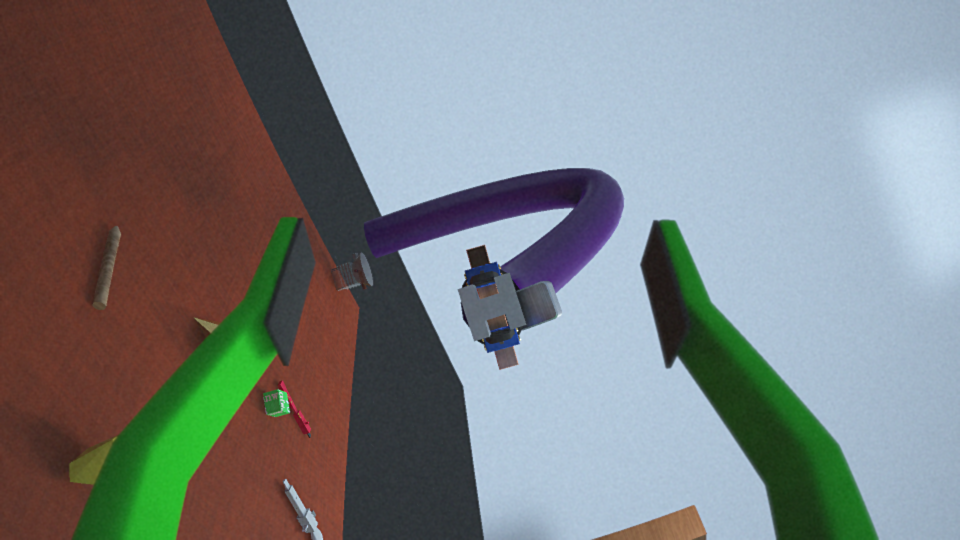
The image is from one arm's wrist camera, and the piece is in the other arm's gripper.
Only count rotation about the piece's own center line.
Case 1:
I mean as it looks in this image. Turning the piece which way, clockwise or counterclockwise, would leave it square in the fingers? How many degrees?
2.2 deg clockwise

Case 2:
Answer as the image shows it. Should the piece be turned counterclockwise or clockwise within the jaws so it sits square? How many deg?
2.2 deg clockwise

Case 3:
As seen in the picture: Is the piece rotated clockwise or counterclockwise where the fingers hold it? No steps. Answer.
counterclockwise

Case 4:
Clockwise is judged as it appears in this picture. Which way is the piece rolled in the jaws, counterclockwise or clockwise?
counterclockwise
